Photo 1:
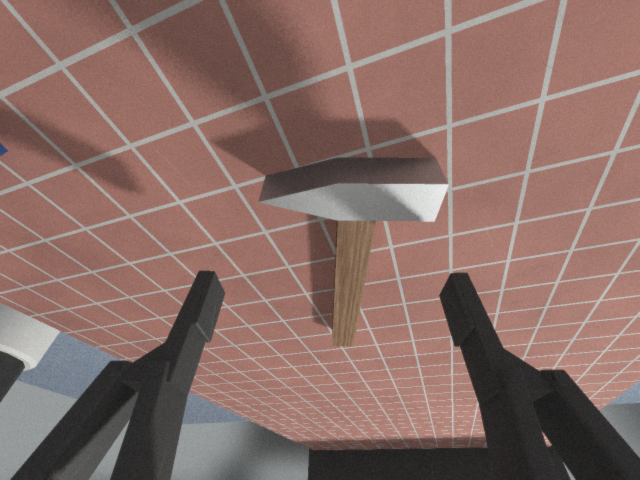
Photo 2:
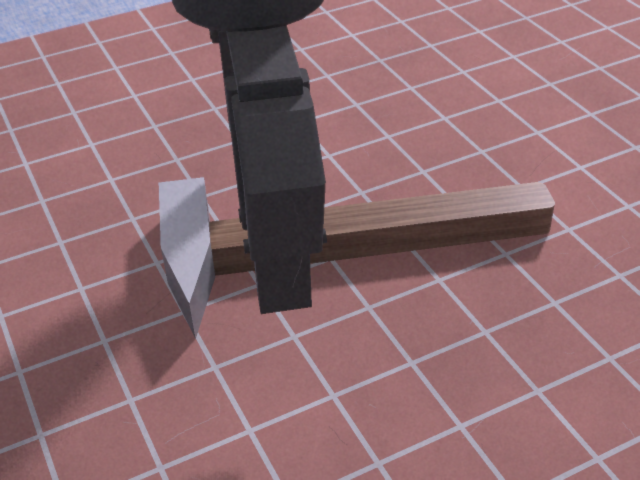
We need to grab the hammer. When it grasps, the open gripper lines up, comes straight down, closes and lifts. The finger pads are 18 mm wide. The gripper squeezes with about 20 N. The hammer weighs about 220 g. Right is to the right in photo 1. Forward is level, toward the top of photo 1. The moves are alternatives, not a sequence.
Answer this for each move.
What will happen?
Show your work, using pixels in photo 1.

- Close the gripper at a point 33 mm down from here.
Open fingertips: (236, 233) and (427, 234)
Their height above the table: 5 mm
Way in: clear.
The fingers overlap it by 10 mm from their tips.
Width at the pads: 20 mm
Once gripped, the pads press on it head-on.
Weight: about 220 g
Center of mass: (362, 204), 24 mm horizontally from the middle of where it's gripped
The pads can hold that.
Answer: It's held firmly, and lifts cleanly.

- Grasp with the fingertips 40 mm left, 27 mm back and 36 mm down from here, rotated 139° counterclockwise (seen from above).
Open fingertips: (183, 218) and (329, 290)
Their height above the table: 2 mm
Way in: a finger hits the hammer at (333, 305).
Answer: A finger hits the hammer on the way in.

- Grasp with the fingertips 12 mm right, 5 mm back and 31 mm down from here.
Open fingertips: (258, 243) and (447, 244)
Their height above the table: 8 mm
Way in: clear.
The fingers overlap it by 8 mm from their tips.
Width at the pads: 18 mm
Once gripped, the pads press on it head-on.
Weight: about 220 g
Center of mass: (362, 204), 30 mm horizontally from the middle of where it's gripped
The pads can hold that.
Answer: It's held firmly, and lifts cleanly.

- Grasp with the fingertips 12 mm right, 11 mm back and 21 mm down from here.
Open fingertips: (257, 262) and (449, 263)
Their height above the table: 17 mm
Way in: clear.
Between the pads: nothing. They close 2 mm short of it.
Answer: The fingers miss it, and close on air.

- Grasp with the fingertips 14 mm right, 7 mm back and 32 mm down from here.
Open fingertips: (263, 244) and (450, 245)
Their height above the table: 7 mm
Way in: clear.
The fingers overlap it by 9 mm from their tips.
Width at the pads: 17 mm
Once gripped, the pads press on it head-on.
Weight: about 220 g
Center of mass: (362, 204), 32 mm horizontally from the middle of where it's gripped
The pads can hold that.
Answer: It's held firmly, and lifts cleanly.
